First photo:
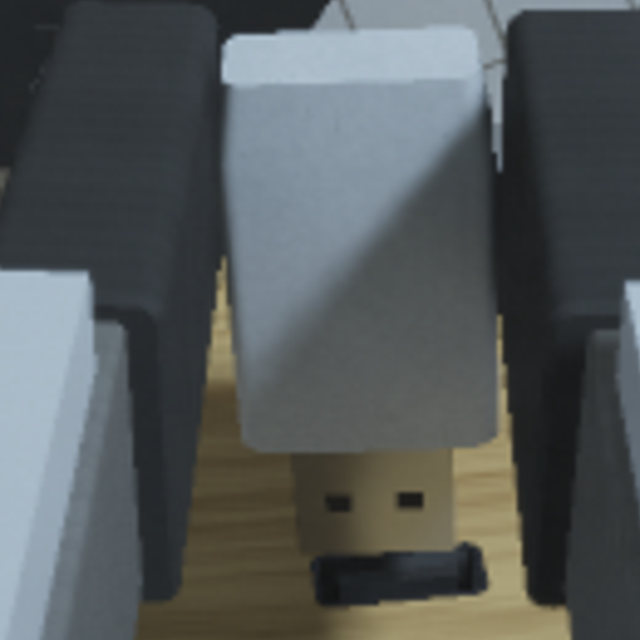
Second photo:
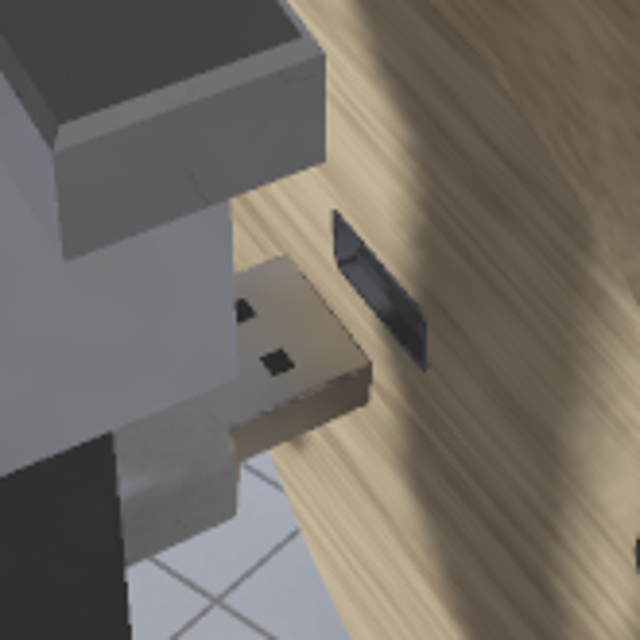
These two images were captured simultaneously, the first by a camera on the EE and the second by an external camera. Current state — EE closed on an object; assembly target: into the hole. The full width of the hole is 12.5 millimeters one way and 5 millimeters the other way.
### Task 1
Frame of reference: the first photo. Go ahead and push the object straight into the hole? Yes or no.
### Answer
No. Twist the object 7 deg counterclockwise, as seen from its tail end. Shift the object 2 mm right and 1 mm away from the camera. Then slide it straight in.
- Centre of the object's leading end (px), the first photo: (377, 535)
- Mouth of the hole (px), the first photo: (399, 575)
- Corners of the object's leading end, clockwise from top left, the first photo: (300, 517), (454, 512), (456, 552), (298, 556)
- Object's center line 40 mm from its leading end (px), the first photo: (352, 99)
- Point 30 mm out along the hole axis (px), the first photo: (399, 270)
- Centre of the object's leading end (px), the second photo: (329, 326)
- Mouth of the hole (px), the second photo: (379, 289)
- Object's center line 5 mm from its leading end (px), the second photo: (266, 354)
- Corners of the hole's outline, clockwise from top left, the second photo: (335, 213), (421, 315), (423, 367), (338, 264)
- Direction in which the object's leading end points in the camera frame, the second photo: [0.80, -0.32, 0.50]
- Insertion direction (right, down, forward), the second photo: [0.83, -0.32, 0.46]
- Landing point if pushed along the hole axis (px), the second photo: (391, 300)
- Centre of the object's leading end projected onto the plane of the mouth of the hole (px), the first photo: (377, 580)
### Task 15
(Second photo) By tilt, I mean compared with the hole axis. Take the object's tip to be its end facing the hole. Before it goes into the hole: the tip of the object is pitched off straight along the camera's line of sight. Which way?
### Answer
Away from the lens
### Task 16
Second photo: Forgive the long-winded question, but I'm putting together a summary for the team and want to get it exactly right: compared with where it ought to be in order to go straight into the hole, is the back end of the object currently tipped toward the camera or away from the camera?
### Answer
Toward
